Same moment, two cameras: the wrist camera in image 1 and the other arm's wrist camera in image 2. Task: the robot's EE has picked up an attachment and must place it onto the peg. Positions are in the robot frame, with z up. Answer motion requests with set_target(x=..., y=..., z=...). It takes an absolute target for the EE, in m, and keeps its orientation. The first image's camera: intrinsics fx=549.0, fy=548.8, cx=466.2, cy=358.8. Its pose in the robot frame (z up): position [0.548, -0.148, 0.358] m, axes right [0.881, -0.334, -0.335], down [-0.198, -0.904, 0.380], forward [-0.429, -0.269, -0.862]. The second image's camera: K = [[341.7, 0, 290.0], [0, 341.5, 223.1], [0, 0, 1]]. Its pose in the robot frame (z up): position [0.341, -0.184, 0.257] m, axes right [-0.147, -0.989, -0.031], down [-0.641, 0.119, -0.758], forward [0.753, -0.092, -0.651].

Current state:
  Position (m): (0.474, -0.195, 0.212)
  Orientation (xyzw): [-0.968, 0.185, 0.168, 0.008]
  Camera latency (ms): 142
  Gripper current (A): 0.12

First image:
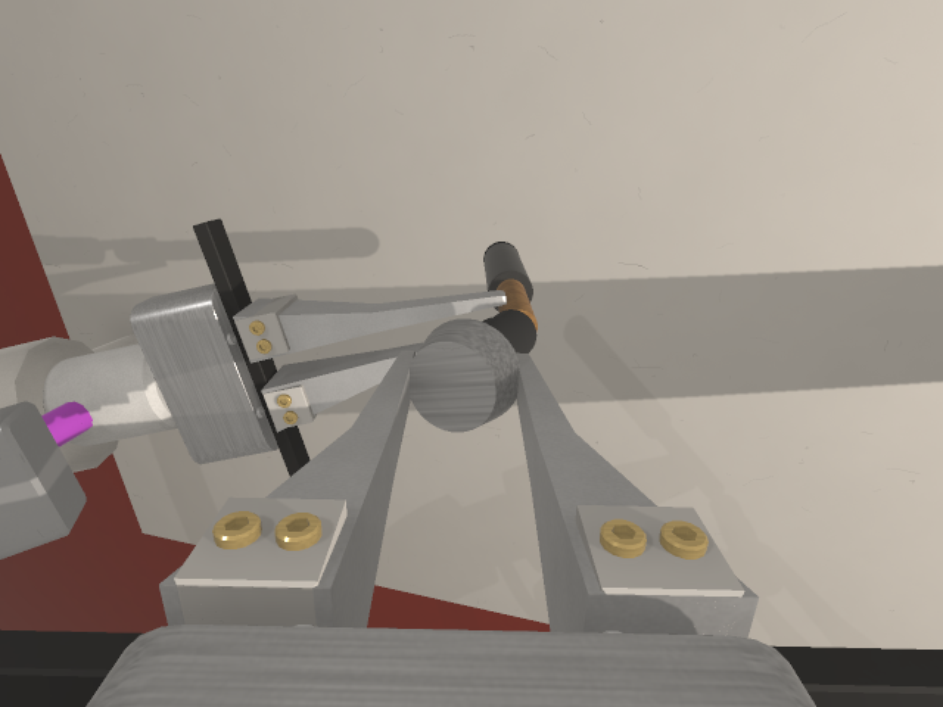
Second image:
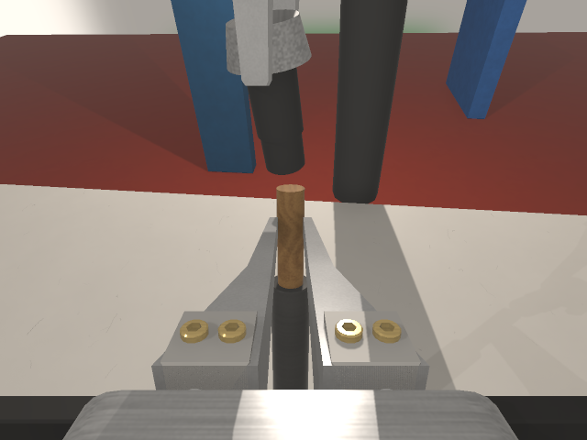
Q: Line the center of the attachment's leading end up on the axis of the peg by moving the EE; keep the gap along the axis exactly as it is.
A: set_target(x=0.477, y=-0.198, z=0.211)
